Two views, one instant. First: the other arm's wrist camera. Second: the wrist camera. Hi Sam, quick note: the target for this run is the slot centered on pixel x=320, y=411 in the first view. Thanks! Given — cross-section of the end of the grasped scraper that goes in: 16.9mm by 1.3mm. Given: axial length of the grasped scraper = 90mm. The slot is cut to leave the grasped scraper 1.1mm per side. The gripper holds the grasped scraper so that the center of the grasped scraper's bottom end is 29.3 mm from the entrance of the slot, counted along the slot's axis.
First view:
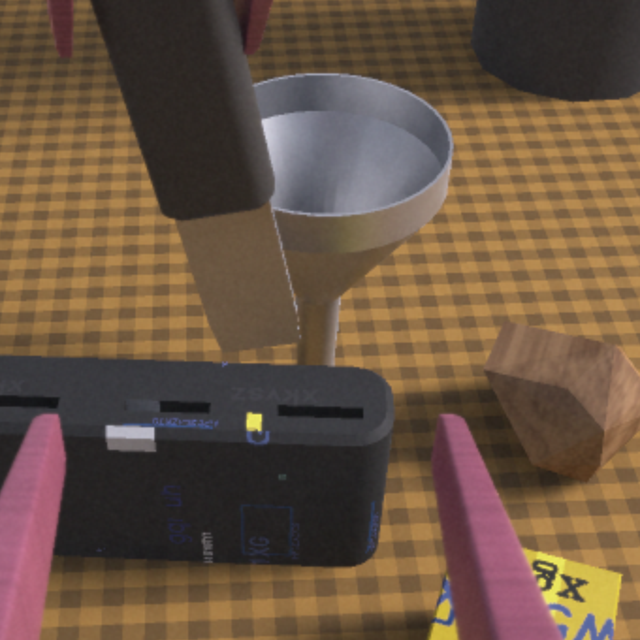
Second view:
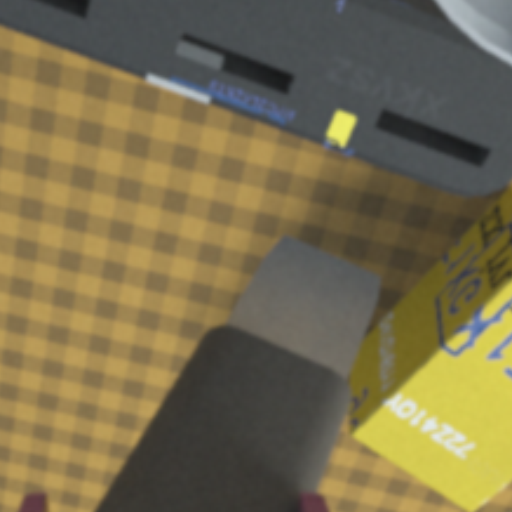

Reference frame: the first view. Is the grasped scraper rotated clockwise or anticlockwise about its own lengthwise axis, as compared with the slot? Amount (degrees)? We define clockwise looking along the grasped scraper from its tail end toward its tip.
2° anticlockwise
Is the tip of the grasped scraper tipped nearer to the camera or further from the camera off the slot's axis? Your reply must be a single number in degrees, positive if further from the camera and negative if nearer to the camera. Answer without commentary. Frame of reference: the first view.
+1
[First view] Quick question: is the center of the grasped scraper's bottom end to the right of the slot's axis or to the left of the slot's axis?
Left
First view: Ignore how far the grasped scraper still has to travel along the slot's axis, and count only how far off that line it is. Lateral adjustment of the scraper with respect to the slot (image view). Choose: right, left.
Right
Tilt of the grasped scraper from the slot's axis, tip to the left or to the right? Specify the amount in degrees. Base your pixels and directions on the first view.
11° right
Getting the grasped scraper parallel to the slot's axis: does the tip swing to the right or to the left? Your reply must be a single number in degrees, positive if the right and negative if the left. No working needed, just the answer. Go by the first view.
-11
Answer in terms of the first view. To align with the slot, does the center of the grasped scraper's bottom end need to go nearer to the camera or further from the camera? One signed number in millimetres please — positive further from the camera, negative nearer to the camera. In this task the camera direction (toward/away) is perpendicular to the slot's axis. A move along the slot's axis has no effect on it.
+11
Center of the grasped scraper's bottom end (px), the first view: (261, 346)
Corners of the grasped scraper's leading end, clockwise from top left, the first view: (222, 350), (300, 340), (300, 342), (222, 353)
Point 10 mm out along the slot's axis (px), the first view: (321, 380)
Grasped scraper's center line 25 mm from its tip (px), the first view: (232, 246)
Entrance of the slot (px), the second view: (432, 138)
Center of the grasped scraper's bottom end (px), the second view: (332, 257)
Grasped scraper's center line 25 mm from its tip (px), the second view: (292, 338)
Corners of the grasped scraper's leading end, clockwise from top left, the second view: (285, 234), (380, 276), (379, 280), (283, 238)
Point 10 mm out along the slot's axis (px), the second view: (435, 164)
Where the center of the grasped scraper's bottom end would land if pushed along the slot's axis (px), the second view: (335, 171)
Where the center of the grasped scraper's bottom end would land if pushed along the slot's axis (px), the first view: (262, 446)
